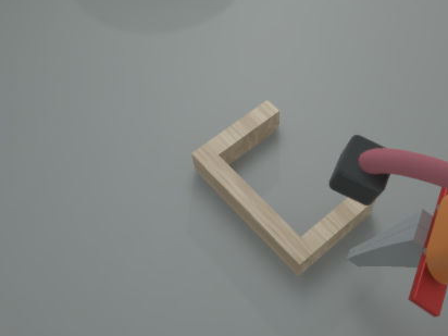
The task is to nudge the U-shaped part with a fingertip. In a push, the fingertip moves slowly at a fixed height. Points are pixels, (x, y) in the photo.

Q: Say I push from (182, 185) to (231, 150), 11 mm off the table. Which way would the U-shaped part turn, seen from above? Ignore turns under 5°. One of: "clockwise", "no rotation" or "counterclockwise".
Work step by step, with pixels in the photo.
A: In the photo, it goes mostly right.
The center of mass is at (270, 192).
The push's line passes above the center of mass.
Pushing right, above the center of mass, turns it clockwise.
Answer: clockwise
